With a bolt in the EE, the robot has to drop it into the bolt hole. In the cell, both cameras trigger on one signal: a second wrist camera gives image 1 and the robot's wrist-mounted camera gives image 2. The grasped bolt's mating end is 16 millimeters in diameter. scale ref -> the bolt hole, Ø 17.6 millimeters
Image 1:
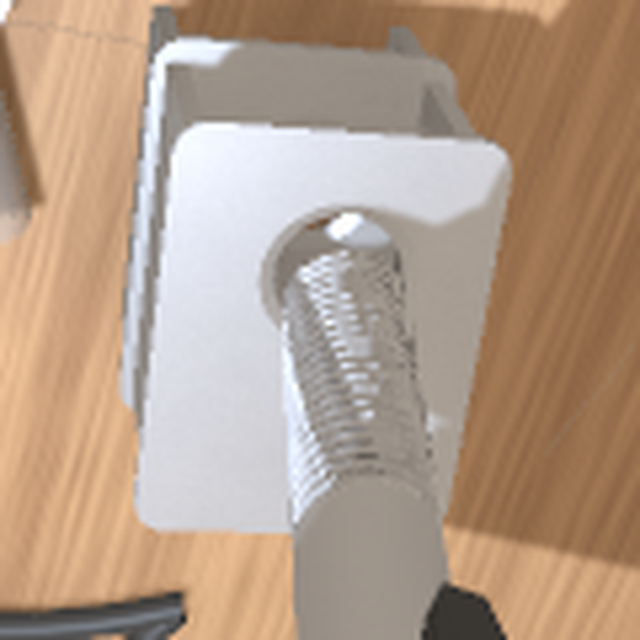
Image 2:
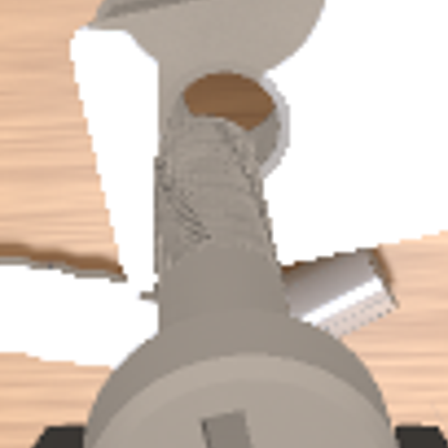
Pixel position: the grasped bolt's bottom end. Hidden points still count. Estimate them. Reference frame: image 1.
(345, 301)

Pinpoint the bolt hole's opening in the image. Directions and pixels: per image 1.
(339, 278)

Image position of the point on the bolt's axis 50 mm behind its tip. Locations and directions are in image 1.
(368, 543)

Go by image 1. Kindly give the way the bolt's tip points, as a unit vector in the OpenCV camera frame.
[-0.09, -0.48, 0.87]

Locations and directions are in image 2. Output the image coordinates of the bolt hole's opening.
(224, 127)

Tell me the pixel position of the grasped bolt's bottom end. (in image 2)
(204, 162)

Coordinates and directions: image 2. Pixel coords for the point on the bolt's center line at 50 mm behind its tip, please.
(221, 303)

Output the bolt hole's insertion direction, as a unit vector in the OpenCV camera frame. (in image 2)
[0.00, -0.14, 0.99]

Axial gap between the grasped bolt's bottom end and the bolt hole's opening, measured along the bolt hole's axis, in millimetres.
13 mm

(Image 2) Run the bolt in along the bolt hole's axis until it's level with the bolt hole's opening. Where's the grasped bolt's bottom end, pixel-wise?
(208, 143)

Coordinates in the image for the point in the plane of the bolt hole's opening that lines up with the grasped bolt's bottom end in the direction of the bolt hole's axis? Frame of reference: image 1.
(328, 257)

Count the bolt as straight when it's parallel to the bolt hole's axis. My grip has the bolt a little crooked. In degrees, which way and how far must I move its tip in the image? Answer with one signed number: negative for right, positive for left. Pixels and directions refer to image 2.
-5°

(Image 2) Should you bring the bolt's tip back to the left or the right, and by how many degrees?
The right, 5°

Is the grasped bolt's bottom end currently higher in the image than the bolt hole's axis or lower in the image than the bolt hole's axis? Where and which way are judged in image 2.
lower

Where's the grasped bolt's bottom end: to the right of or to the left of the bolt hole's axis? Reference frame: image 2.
left

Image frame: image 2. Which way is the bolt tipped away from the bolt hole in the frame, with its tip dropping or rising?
rising

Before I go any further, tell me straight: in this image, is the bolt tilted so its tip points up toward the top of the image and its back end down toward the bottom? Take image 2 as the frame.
Yes
